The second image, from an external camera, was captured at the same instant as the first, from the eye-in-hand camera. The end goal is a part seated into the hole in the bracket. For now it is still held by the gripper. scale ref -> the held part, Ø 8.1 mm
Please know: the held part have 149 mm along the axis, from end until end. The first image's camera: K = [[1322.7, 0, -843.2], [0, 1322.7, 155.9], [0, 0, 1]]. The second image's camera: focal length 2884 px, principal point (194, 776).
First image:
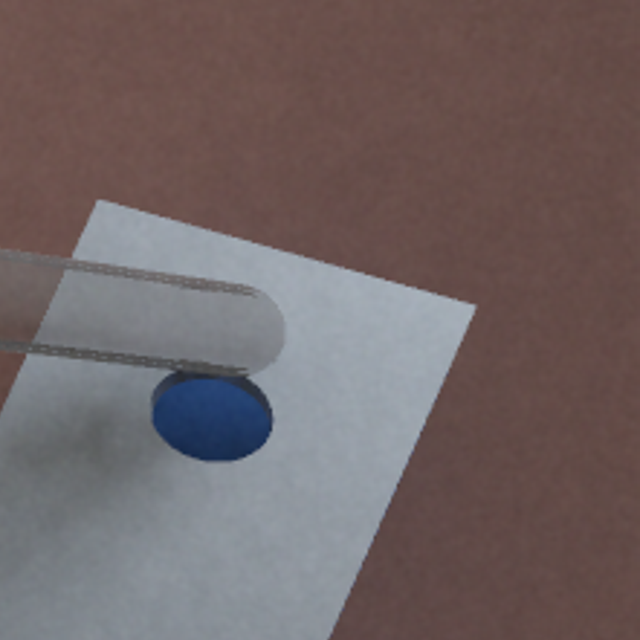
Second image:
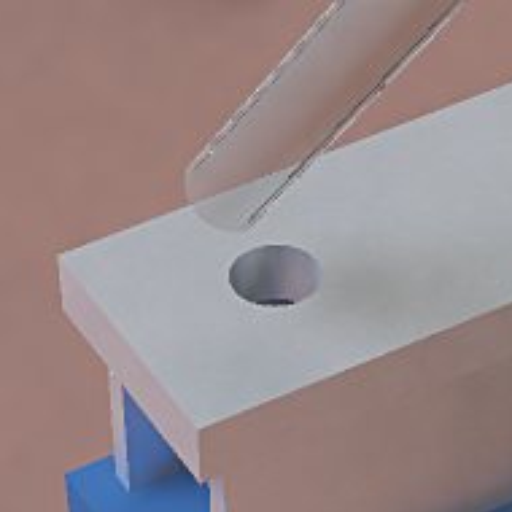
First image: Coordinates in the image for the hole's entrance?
(209, 413)
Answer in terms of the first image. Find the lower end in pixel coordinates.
(232, 329)
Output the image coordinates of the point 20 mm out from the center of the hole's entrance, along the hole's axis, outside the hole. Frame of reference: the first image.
(210, 371)
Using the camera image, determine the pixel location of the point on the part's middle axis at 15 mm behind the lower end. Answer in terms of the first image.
(110, 313)
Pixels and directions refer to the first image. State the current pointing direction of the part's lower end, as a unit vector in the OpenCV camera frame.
[0.94, 0.13, 0.32]
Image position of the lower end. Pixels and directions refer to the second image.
(223, 194)
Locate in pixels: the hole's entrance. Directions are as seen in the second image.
(275, 275)
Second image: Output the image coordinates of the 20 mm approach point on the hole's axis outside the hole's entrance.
(272, 106)
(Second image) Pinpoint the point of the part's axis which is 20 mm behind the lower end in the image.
(330, 77)
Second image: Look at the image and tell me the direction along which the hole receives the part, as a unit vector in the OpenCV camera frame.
[0.04, 0.64, 0.77]
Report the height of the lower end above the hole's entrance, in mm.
12.4
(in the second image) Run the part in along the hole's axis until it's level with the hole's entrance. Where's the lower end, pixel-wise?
(226, 296)
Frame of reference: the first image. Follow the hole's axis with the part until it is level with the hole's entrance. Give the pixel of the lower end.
(230, 358)
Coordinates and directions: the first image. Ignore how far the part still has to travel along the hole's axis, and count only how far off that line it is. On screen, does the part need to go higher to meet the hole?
No
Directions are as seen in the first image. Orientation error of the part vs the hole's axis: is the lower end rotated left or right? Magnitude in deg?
33° right
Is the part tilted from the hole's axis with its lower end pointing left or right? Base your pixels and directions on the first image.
right
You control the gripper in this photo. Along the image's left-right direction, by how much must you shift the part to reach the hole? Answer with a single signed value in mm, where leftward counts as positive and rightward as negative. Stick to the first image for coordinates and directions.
+2.8 mm
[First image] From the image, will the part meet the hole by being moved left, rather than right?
Yes
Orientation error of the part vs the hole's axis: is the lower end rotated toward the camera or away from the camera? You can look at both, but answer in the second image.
away
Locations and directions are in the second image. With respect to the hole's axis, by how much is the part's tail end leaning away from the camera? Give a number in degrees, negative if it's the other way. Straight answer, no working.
-17
